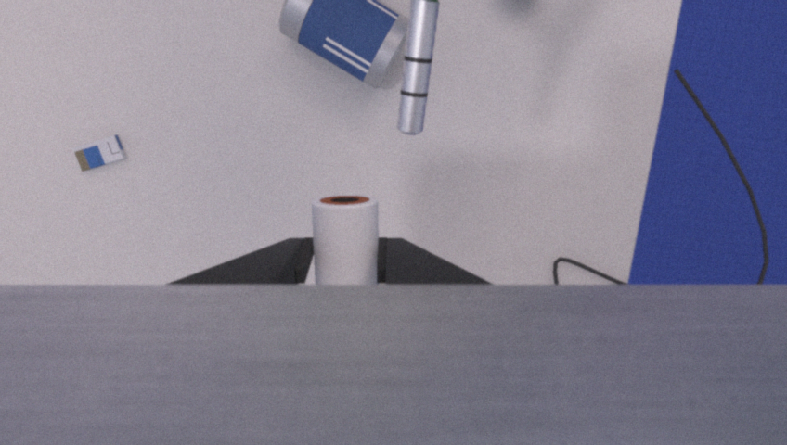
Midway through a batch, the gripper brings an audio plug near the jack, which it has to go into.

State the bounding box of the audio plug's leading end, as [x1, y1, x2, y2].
[400, 130, 418, 135]

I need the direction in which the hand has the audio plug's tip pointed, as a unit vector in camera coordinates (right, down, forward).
[-0.10, 0.91, 0.40]

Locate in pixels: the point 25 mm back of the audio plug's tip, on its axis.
[422, 21]

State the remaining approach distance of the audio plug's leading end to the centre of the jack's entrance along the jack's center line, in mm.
15.5 mm

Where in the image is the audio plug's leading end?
[409, 132]

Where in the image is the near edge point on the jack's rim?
[343, 202]

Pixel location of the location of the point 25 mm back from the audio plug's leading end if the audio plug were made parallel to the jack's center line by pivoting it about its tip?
[409, 21]

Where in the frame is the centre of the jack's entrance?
[344, 199]

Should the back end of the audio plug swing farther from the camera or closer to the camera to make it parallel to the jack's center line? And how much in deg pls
farther, 11°

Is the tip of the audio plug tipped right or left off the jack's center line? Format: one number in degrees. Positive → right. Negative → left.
-6

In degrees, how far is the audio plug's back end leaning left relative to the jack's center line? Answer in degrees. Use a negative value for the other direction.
-6

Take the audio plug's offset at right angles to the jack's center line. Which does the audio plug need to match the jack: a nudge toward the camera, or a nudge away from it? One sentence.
It needs a nudge toward the camera.

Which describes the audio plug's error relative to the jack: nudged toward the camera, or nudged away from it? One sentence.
It's nudged away from the camera.

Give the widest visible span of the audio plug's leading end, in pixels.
18 px

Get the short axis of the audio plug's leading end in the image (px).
4 px
